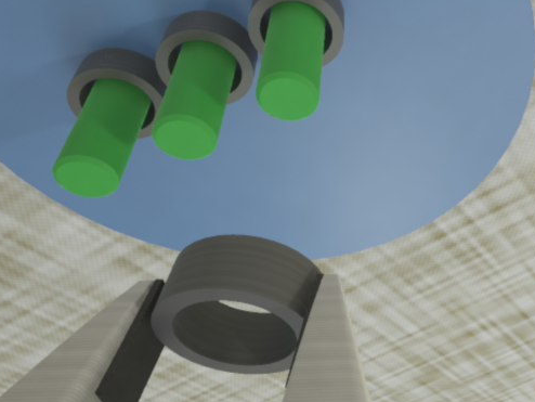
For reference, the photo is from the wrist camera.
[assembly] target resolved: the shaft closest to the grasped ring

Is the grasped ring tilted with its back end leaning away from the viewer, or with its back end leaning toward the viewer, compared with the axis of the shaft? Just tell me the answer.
away
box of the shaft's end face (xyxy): [260, 78, 314, 120]
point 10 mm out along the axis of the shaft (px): [284, 124]
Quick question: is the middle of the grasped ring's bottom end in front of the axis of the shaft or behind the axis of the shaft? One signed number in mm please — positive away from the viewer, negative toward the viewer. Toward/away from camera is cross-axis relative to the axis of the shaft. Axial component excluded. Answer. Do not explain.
-4.1
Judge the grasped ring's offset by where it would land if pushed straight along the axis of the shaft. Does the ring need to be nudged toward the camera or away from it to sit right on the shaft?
Away from it
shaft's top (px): [287, 99]
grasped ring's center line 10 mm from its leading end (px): [237, 329]
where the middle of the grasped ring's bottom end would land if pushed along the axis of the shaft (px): [282, 85]
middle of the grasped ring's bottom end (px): [253, 281]
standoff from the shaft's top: 60.2 mm
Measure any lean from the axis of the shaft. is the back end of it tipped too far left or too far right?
left
